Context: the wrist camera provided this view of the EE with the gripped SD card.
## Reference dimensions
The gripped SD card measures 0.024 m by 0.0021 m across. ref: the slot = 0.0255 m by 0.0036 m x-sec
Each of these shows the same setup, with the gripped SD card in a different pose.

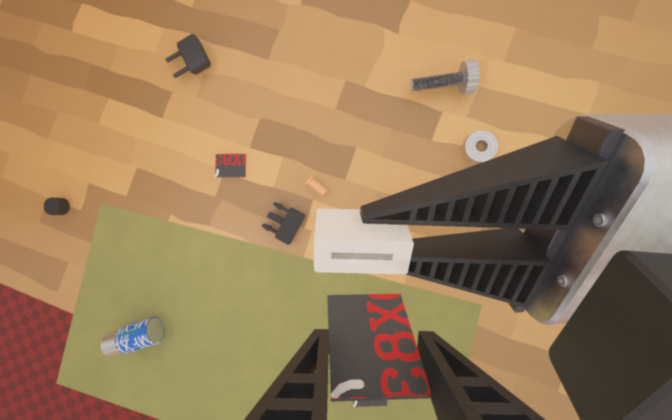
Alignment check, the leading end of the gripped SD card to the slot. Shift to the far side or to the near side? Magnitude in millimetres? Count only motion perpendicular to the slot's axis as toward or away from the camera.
6.6 mm to the far side
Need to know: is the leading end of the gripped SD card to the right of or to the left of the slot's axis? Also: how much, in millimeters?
0.9 mm left
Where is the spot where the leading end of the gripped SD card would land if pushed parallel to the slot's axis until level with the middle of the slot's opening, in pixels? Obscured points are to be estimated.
[358, 245]

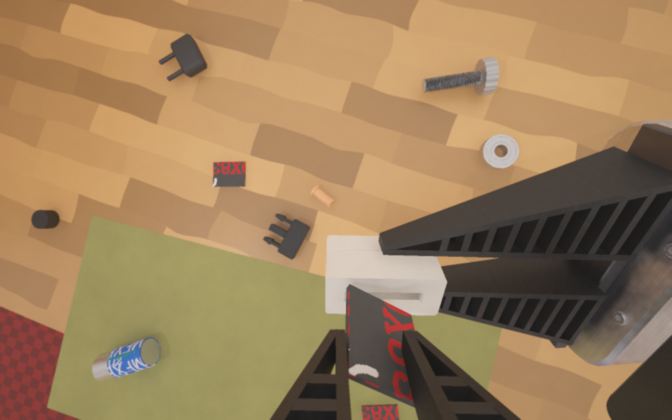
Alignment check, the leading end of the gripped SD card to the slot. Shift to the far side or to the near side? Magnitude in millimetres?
1.7 mm to the far side
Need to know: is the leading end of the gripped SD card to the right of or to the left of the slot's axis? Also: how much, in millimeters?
1.7 mm left
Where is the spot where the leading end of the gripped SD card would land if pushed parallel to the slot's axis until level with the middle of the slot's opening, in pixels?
[378, 294]

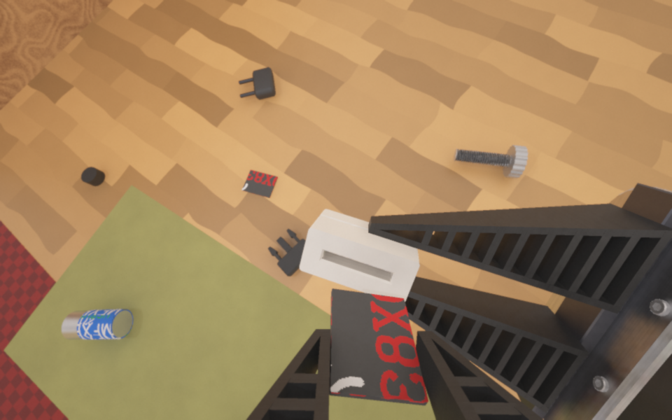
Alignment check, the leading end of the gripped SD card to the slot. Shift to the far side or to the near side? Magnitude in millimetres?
4.3 mm to the near side
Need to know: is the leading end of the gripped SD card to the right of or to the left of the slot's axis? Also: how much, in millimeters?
5.7 mm right
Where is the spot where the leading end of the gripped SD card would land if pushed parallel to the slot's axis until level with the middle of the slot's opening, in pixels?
[370, 281]

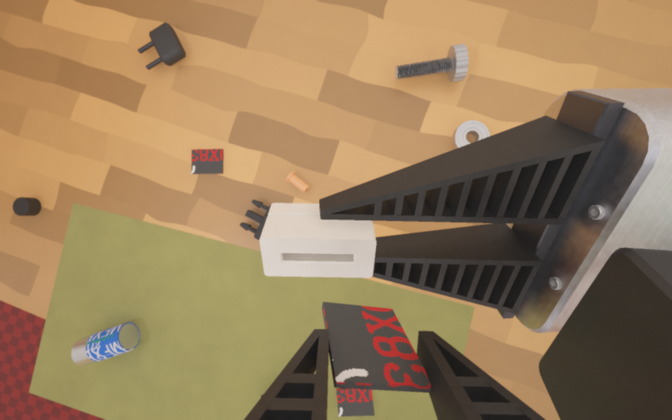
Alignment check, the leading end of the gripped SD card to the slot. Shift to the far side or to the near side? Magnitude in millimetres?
9.8 mm to the near side
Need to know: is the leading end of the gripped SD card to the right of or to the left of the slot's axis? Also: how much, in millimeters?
13.4 mm right
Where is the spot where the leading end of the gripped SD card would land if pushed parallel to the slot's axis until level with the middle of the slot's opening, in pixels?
[355, 278]

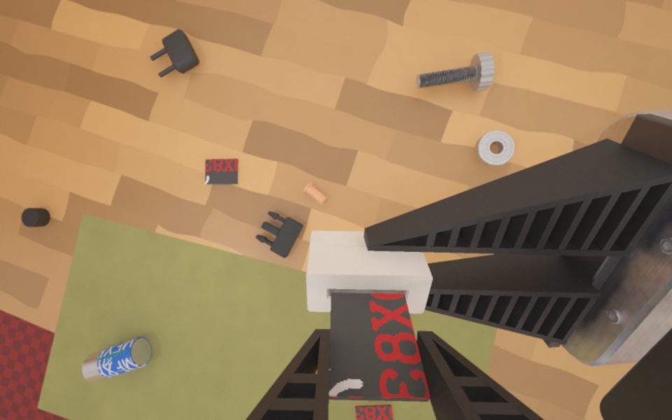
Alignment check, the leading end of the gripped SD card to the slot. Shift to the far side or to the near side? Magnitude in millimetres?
0.0 mm
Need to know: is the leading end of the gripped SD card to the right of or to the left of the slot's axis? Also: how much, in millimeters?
0.0 mm
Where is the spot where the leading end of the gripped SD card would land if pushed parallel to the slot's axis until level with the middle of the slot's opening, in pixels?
[367, 294]

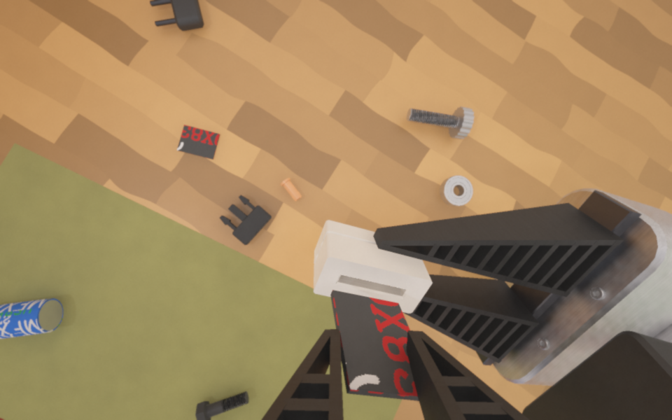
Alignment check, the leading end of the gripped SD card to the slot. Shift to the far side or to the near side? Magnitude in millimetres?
4.2 mm to the far side
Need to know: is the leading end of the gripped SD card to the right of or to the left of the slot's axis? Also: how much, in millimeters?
3.2 mm left
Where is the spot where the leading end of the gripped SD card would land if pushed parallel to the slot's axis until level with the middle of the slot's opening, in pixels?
[362, 280]

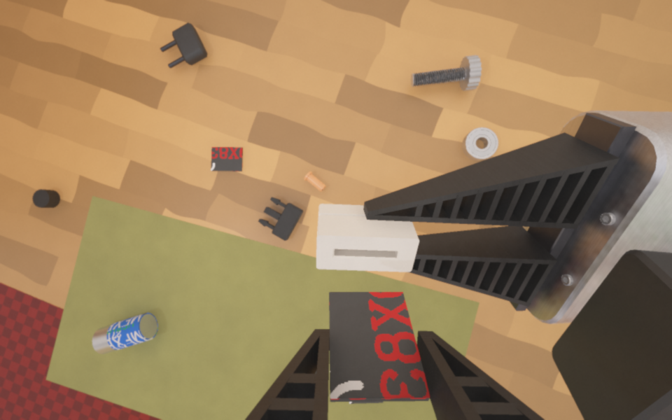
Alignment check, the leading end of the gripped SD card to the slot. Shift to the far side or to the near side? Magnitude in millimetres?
4.9 mm to the far side
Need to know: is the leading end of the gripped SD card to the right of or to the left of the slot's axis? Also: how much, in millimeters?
1.9 mm left
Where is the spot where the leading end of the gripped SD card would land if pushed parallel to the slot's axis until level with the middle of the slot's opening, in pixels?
[360, 245]

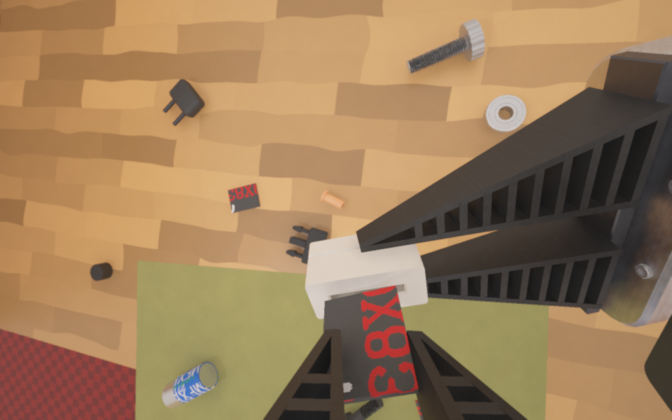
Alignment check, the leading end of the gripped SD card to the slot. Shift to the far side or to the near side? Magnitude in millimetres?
3.5 mm to the far side
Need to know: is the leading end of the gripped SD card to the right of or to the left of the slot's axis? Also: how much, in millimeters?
2.4 mm left
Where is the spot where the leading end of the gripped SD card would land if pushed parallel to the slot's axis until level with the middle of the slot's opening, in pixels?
[359, 288]
